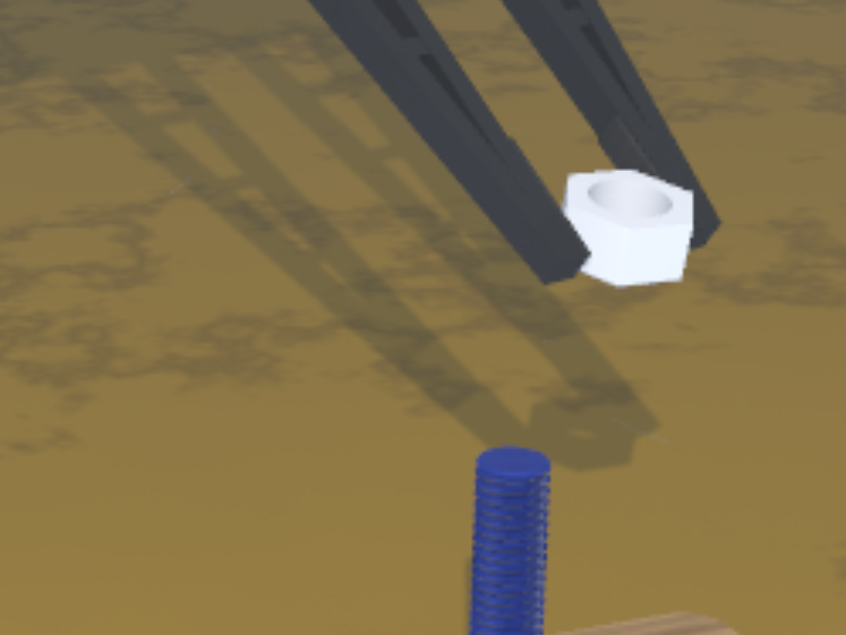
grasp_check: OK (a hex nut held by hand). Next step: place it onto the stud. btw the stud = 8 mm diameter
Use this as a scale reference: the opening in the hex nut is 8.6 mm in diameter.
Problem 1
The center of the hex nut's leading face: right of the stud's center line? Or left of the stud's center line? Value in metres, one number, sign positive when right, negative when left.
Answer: 0.0098
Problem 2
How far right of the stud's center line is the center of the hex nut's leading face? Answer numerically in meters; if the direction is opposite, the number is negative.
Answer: 0.0098
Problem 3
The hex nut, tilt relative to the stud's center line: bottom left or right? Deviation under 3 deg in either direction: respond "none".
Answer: Left
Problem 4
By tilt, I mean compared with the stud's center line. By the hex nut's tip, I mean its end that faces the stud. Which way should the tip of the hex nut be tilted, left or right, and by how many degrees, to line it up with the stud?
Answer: Right, 8 degrees
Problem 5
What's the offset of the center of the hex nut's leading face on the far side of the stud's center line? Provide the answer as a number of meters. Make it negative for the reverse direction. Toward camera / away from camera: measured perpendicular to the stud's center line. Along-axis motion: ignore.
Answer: 0.0086
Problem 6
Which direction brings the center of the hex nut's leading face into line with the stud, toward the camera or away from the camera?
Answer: Toward
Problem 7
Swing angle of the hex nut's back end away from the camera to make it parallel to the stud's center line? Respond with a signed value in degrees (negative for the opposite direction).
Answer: 9
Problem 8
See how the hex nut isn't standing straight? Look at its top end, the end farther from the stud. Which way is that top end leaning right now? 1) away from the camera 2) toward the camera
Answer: 2
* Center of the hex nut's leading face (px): (617, 256)
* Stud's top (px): (513, 459)
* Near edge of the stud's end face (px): (511, 473)
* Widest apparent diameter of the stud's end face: 74 px
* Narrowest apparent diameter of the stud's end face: 27 px
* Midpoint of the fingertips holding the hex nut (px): (634, 253)
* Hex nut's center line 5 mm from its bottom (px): (626, 214)
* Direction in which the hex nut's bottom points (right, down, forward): [-0.06, 0.86, 0.51]
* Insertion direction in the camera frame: [0.03, 0.93, 0.36]
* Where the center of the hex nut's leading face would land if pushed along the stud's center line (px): (608, 434)
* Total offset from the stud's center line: 0.0130 m
